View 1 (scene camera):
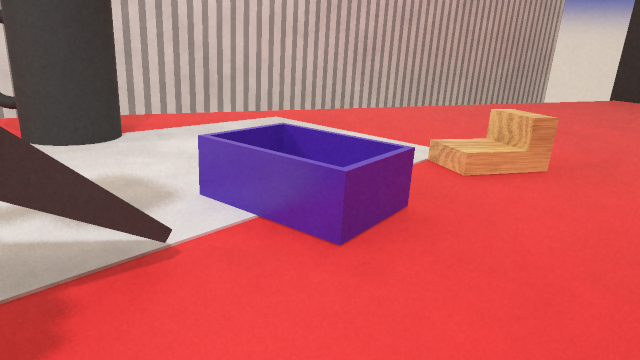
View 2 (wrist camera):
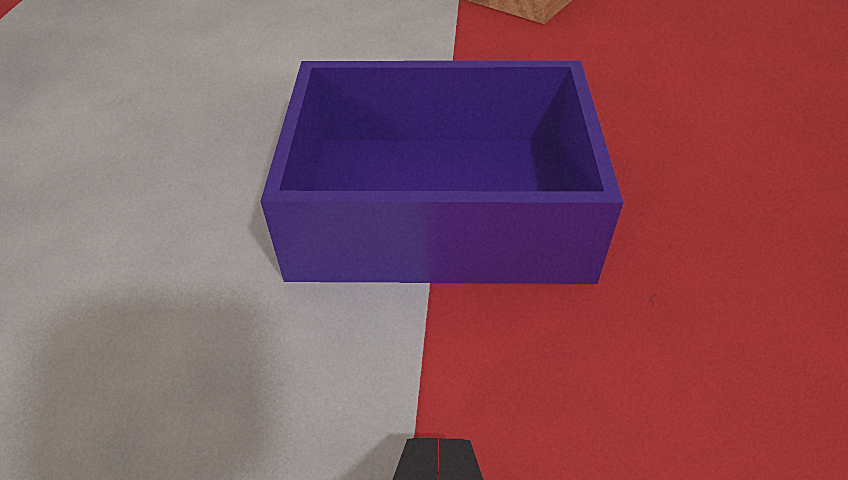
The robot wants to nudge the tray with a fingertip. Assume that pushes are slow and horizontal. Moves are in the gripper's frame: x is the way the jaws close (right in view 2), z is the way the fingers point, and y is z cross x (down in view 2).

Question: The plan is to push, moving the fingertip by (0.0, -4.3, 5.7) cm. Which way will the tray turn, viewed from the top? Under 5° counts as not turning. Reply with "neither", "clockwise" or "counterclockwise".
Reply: neither

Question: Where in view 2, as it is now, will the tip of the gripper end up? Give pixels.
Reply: (442, 215)

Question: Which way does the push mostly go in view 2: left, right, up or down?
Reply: up

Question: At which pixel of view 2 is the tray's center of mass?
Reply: (440, 175)
